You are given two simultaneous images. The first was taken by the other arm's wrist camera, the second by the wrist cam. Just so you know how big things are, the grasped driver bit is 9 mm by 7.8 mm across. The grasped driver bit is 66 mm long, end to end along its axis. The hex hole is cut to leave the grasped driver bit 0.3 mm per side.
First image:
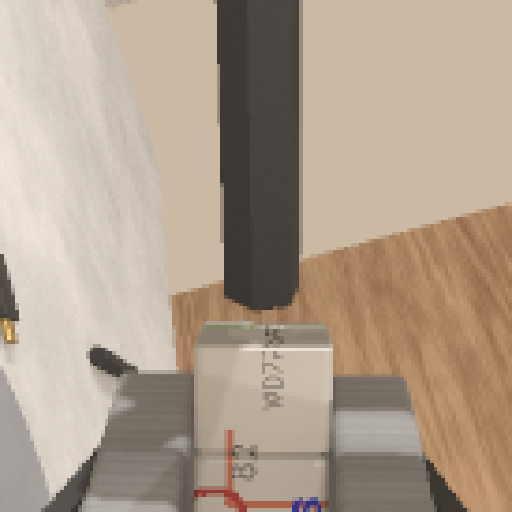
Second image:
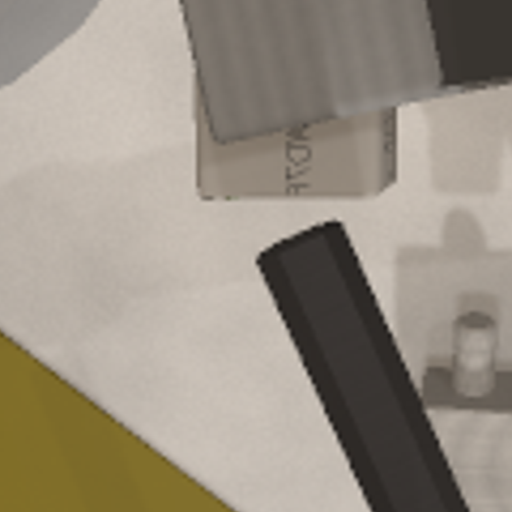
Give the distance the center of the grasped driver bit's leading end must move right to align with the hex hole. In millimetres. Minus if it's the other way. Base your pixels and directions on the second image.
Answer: 1
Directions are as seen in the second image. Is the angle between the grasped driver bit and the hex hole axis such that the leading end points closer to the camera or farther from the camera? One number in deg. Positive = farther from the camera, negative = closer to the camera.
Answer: 2.9
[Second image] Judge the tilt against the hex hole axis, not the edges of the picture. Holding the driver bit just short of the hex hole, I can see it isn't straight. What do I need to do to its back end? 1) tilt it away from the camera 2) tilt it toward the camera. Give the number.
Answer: 1
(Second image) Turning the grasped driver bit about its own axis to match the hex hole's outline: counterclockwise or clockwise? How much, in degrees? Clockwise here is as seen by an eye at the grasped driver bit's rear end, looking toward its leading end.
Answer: counterclockwise, 13.2°
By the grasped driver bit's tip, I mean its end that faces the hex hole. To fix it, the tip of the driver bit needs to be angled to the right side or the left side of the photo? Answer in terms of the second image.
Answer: It needs to be angled to the right side.
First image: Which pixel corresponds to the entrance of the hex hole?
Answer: [264, 333]
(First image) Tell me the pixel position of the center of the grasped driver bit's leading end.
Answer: [262, 295]
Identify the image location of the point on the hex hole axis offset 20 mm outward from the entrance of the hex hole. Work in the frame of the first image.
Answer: [267, 161]
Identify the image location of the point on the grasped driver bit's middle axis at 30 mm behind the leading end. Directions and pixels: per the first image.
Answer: [259, 49]
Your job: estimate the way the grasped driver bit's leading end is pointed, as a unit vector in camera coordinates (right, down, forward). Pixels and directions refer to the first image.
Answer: [0.02, 0.83, 0.56]
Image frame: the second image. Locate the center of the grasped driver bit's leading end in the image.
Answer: [296, 236]
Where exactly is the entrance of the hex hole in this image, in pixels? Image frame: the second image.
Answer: [301, 190]
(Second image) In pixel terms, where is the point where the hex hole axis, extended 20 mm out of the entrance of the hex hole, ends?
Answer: [306, 394]
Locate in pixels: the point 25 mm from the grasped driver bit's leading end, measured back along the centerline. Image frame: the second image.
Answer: [400, 466]
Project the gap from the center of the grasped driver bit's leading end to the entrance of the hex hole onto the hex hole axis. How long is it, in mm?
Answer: 4 mm
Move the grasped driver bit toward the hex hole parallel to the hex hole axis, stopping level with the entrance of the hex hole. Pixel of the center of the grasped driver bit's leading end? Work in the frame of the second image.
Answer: [295, 190]
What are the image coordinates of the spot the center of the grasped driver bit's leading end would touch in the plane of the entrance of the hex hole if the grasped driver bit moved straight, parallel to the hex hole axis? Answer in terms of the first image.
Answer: [262, 333]
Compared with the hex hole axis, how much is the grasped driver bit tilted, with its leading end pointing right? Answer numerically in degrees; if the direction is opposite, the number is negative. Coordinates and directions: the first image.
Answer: 1.4
